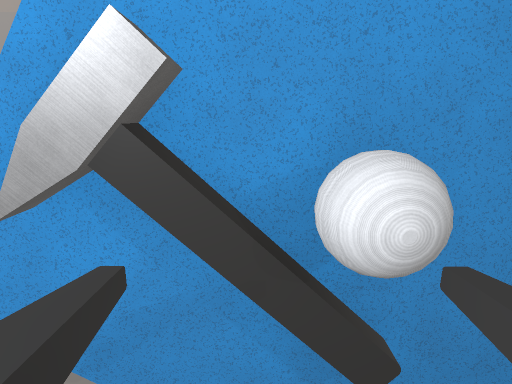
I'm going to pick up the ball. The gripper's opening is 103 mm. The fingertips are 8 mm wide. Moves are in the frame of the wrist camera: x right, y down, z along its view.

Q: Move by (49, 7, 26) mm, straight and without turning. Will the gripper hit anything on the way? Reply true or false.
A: false

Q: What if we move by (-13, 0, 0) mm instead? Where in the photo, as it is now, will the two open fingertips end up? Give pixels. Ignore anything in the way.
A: (85, 276) and (401, 276)

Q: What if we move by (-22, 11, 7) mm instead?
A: (70, 300) and (365, 301)
